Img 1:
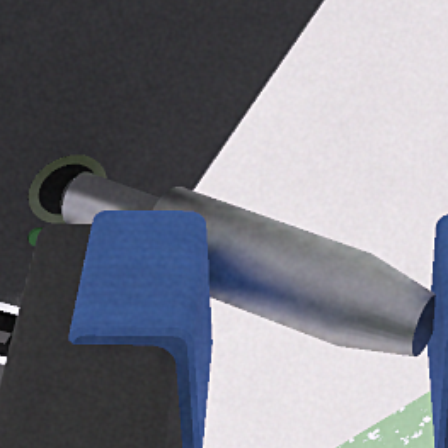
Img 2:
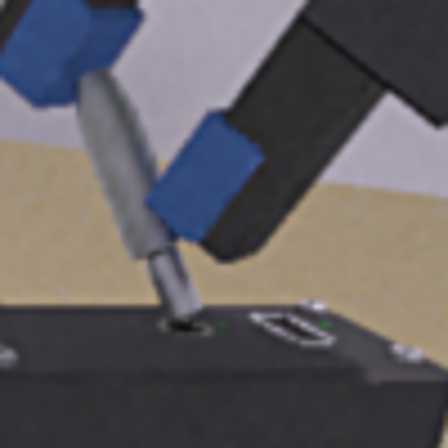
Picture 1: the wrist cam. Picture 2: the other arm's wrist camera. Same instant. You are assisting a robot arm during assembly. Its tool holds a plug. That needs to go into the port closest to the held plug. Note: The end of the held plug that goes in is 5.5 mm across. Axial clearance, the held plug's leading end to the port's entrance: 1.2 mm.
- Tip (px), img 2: (187, 320)
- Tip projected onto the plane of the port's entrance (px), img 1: (68, 189)
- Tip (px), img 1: (72, 196)
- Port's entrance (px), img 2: (185, 328)
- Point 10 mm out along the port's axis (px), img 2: (197, 261)
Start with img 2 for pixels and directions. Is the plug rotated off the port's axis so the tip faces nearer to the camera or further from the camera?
Nearer
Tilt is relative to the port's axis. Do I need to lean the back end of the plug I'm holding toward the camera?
Yes.
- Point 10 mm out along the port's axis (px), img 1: (105, 247)
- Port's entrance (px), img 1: (67, 189)
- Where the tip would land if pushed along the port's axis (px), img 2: (185, 328)
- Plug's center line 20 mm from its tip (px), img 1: (248, 260)
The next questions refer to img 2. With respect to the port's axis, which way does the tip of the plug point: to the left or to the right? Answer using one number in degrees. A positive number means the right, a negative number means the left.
31
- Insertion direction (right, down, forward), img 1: [-0.47, -0.53, 0.71]
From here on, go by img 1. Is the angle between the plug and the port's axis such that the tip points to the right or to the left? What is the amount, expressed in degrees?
31° left
